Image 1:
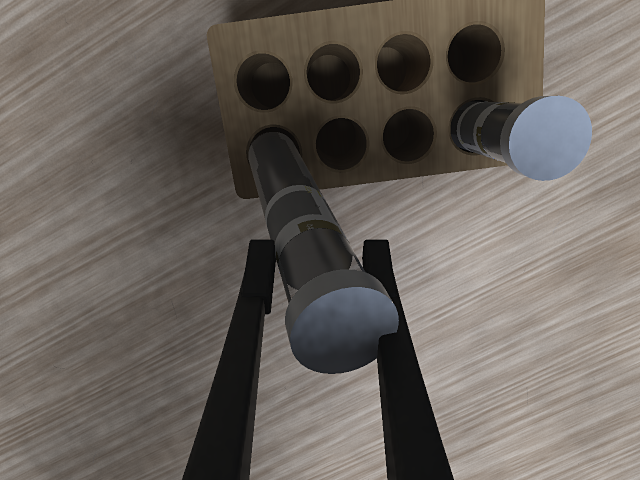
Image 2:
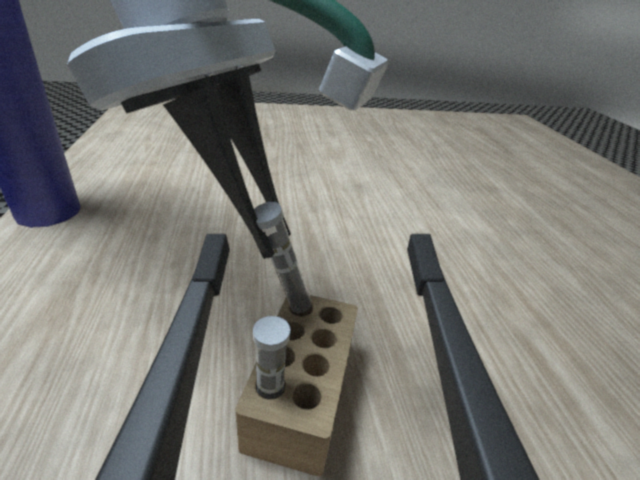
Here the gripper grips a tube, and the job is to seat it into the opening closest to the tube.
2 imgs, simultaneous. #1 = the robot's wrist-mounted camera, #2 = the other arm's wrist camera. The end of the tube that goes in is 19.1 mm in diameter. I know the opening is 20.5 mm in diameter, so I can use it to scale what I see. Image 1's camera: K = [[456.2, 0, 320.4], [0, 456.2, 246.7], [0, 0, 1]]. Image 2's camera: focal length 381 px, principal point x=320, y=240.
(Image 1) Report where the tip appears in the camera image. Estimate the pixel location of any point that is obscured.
x=272, y=154
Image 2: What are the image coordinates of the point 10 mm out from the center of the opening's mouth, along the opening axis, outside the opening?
x=301, y=299
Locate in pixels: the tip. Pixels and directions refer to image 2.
x=301, y=304
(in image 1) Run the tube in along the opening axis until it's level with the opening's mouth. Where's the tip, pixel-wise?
x=272, y=153
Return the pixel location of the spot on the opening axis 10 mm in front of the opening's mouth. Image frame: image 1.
x=272, y=156
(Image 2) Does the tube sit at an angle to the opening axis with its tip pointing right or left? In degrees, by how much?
17° right
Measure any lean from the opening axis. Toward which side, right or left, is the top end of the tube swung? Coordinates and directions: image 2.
left
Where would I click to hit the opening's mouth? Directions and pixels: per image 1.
x=274, y=153
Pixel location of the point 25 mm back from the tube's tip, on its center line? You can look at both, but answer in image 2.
x=294, y=286
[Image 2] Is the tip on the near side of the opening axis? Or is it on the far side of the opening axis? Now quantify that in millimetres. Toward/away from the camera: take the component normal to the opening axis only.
1 mm to the far side
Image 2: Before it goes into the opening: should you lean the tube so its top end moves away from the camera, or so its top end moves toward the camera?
away
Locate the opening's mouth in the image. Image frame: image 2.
x=301, y=307
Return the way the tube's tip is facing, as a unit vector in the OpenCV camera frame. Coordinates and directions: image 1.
[-0.23, -0.51, 0.83]
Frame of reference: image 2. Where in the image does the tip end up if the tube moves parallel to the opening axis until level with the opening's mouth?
x=301, y=306
